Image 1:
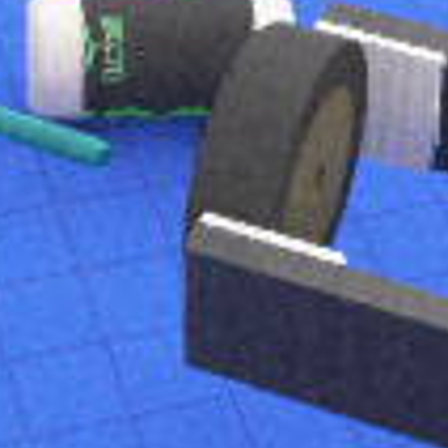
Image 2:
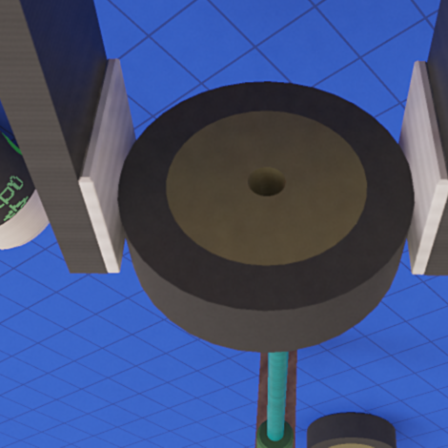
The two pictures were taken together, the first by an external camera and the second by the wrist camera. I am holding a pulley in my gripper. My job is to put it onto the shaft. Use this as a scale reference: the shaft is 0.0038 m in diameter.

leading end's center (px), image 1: [238, 159]
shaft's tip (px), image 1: [107, 157]
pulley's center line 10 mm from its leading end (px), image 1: [309, 179]
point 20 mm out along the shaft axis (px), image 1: [244, 203]
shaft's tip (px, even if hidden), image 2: [281, 278]
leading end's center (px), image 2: [266, 232]
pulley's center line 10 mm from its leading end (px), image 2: [266, 187]
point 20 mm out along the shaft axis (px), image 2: [284, 197]
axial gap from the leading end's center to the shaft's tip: 17.8 mm
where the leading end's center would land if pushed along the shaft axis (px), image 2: [265, 302]
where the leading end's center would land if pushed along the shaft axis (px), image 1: [115, 119]

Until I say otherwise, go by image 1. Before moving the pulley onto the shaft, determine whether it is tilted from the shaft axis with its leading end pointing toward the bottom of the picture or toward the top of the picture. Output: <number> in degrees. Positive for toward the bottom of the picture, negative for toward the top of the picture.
2

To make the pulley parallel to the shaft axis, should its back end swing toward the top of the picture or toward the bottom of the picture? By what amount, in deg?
2° down

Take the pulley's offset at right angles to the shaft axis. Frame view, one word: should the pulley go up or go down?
down

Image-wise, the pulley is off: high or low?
High

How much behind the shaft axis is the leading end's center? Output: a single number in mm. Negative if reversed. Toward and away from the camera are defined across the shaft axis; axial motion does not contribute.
-1.8

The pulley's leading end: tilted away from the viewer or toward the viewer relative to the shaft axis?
away

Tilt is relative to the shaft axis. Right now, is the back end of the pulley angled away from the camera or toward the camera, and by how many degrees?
Toward the camera, 2 degrees

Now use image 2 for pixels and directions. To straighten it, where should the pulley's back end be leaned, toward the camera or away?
It should be leaned away from the camera.
